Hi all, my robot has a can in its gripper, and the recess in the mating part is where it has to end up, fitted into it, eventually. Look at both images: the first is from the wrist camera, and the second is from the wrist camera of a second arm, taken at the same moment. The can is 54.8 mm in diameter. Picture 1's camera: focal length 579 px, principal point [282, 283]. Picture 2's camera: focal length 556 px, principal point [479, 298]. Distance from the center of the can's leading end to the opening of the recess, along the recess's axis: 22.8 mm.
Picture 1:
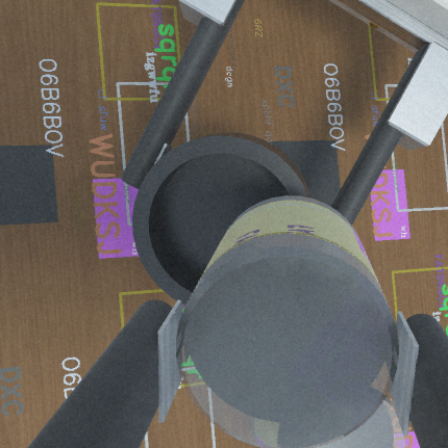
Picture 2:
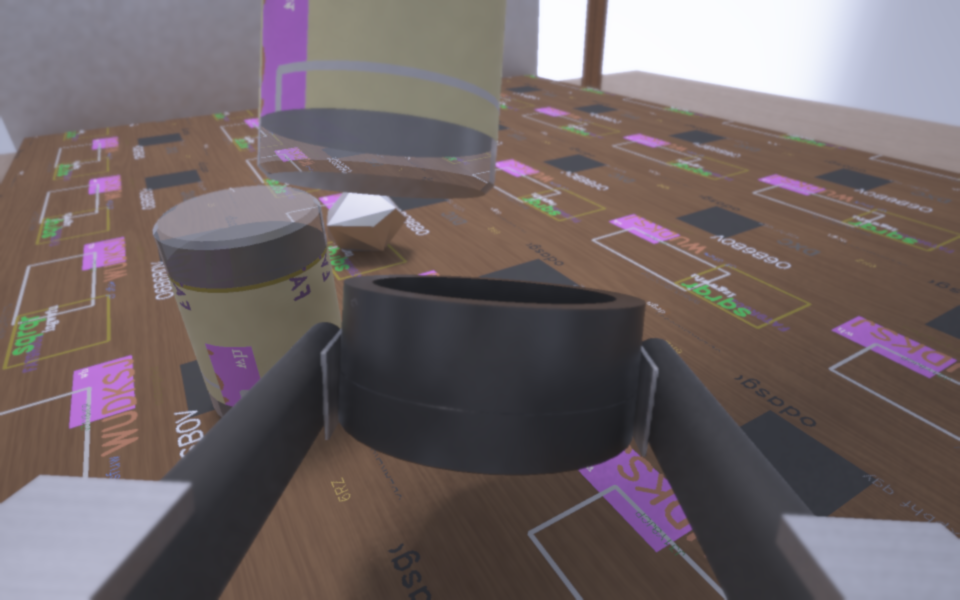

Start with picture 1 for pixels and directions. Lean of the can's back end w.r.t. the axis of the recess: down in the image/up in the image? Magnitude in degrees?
1° down

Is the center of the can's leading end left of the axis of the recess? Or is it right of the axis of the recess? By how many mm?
27.7 mm right

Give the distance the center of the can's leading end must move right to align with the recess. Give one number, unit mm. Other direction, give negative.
-27.7

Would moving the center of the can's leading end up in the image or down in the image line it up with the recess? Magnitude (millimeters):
9.9 mm up

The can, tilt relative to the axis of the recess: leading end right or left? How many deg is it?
0°

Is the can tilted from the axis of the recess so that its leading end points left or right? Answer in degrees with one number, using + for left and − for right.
0
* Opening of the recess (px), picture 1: [223, 229]
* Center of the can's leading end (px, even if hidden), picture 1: [291, 268]
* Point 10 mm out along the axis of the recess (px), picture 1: [220, 234]
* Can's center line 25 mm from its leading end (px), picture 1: [290, 289]
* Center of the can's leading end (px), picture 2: [380, 187]
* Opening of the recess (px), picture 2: [494, 288]
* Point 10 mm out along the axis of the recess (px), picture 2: [496, 248]
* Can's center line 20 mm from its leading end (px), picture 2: [384, 101]
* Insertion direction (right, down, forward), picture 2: [-0.07, 0.99, 0.11]
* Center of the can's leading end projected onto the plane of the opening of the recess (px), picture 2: [375, 281]
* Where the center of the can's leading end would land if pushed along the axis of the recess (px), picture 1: [291, 253]

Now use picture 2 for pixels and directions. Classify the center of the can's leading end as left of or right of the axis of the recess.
Left

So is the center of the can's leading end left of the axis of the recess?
Yes
